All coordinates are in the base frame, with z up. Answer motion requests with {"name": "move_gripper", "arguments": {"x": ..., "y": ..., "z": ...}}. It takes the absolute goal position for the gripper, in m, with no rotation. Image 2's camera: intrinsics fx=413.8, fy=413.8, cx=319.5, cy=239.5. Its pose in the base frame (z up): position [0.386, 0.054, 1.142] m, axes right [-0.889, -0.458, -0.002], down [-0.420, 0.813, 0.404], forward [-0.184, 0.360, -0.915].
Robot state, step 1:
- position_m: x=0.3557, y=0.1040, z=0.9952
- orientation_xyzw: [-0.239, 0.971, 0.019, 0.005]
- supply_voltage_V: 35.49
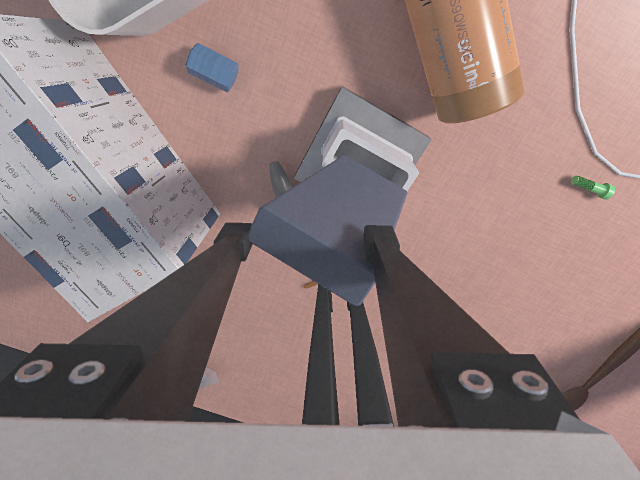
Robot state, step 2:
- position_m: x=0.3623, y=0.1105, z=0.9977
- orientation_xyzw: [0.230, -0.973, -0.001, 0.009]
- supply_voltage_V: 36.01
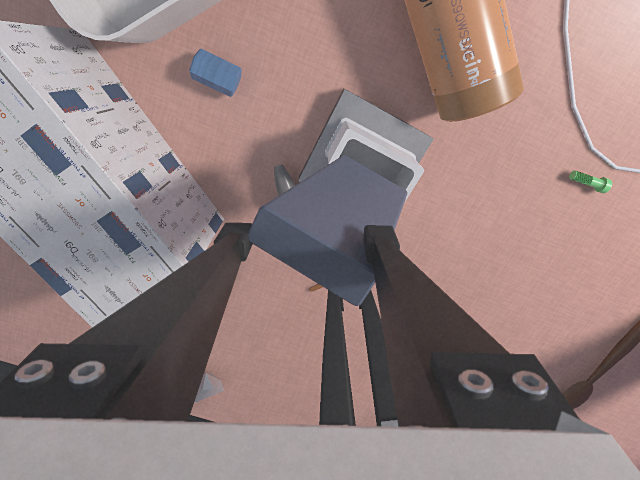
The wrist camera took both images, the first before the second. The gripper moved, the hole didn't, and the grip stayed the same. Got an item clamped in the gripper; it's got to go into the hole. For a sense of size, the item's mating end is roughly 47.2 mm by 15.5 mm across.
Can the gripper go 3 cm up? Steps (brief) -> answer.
Now at x=0.3623, y=0.1105, z=0.9977
Move by x=0.0000, y=0.0000, z=0.0300
x: 0.3623 + 0.0000 = 0.3623
y: 0.1105 + 0.0000 = 0.1105
z: 0.9977 + 0.0300 = 1.0277
Answer: {"name": "move_gripper", "arguments": {"x": 0.3623, "y": 0.1105, "z": 1.0277}}
